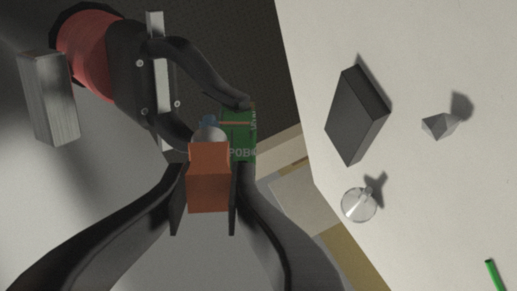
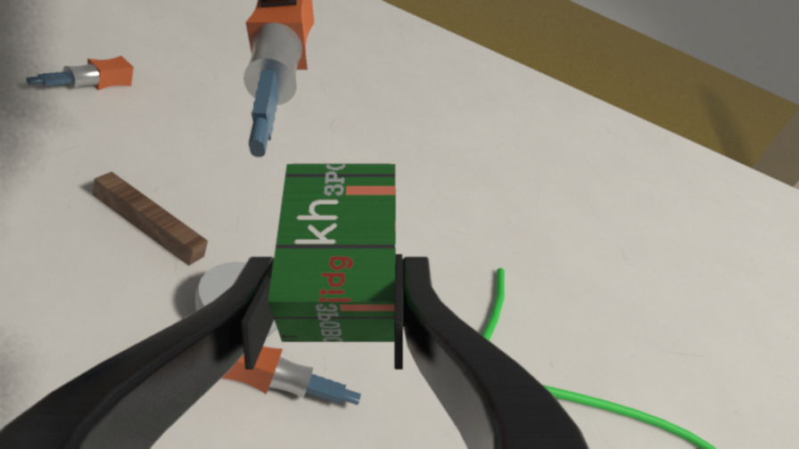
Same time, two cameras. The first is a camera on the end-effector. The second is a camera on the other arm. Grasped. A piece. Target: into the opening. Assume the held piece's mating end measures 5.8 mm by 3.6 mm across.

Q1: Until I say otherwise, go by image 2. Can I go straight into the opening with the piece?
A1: No. Tilt the piece's rear end 4 deg towards the camera, pivoting on its tip. Shift the piece 26 mm right and 11 mm away from the camera. Then guide it straight in.

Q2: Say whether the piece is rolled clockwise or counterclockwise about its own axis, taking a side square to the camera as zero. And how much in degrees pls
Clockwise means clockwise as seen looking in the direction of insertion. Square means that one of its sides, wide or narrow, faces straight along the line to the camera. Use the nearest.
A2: clockwise, 17 deg

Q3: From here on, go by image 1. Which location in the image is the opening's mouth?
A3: (242, 163)

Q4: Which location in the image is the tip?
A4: (209, 117)

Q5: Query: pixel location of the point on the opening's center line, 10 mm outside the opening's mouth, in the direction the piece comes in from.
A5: (242, 174)

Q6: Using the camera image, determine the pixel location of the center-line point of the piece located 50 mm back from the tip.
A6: (209, 173)

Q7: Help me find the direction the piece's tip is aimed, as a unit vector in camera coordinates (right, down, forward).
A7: [-0.11, -0.45, 0.89]

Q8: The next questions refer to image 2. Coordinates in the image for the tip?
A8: (256, 148)

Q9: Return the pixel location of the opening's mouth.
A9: (365, 191)

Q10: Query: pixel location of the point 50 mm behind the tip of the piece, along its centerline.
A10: (282, 25)

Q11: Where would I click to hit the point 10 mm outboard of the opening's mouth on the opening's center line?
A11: (366, 160)

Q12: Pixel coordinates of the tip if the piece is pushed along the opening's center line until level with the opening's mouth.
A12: (256, 149)

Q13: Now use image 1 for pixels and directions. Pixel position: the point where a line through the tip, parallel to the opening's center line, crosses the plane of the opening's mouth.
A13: (209, 117)
